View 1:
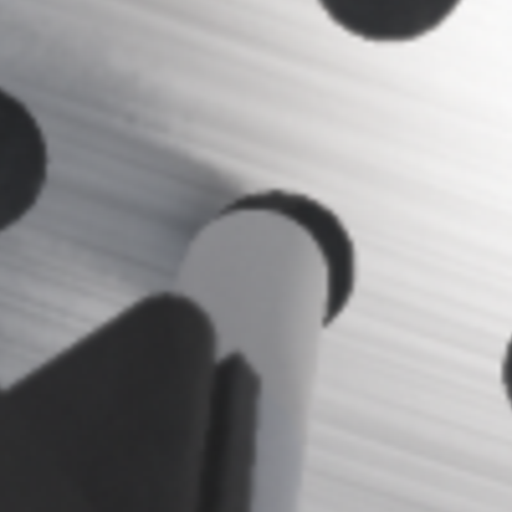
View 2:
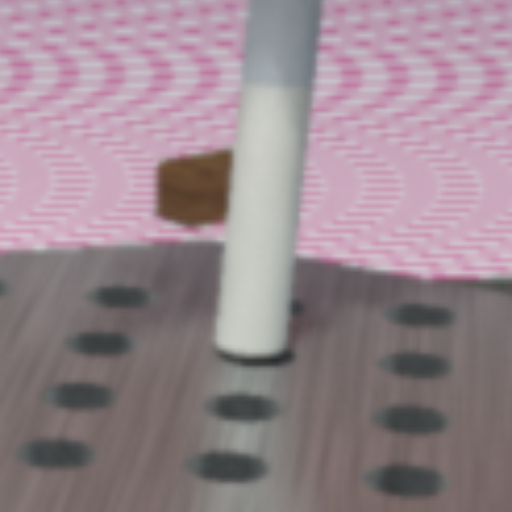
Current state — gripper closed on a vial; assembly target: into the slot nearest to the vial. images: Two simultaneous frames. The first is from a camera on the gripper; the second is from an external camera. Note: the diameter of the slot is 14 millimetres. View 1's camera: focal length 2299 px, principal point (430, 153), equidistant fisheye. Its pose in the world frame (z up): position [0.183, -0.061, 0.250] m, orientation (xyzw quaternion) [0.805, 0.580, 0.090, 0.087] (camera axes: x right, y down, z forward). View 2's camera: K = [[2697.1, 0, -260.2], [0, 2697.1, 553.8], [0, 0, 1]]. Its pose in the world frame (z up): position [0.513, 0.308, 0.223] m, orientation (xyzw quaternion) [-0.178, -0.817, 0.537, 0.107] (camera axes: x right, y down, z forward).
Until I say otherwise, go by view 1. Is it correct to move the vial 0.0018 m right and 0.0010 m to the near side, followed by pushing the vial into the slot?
No. Tilt the vial's back end 2° right and 3° to the far side, pivoting on its tip. Then make that move, and push it straight in.
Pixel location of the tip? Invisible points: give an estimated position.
(255, 278)
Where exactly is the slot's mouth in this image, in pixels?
(277, 267)
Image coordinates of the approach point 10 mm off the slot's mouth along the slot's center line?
(274, 302)
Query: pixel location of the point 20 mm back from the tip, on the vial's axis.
(238, 340)
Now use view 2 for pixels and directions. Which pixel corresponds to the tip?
(249, 348)
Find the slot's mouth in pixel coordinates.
(256, 354)
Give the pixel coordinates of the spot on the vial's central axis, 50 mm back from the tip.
(277, 79)
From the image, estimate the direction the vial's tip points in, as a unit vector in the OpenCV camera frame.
[-0.03, 0.93, 0.36]
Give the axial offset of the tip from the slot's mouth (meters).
0.0005 m
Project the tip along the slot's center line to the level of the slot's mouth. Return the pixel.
(249, 351)
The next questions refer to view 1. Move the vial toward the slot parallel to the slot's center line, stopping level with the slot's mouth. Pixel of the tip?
(255, 276)
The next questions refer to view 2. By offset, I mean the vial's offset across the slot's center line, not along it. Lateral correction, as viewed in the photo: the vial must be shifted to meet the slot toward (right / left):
Right
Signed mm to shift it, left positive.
-1.4 mm
